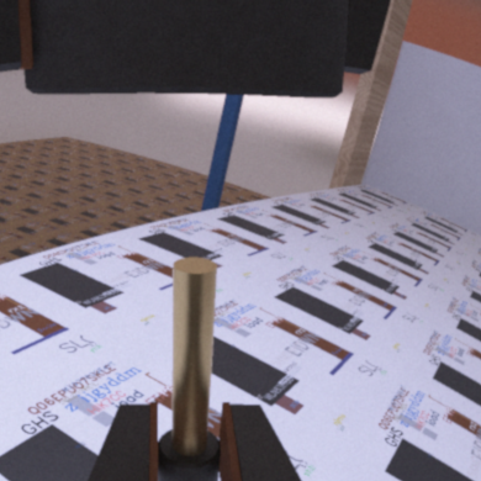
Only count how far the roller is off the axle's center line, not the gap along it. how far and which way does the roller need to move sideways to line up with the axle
2.0 mm right

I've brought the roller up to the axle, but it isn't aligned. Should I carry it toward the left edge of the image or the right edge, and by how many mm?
The right edge, 2.0 mm

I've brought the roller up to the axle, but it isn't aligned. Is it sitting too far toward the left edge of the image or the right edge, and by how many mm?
The left edge, 2.0 mm

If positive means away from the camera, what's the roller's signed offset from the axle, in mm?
+3.6 mm

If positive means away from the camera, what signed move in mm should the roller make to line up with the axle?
-3.6 mm

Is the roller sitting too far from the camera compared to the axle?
Yes
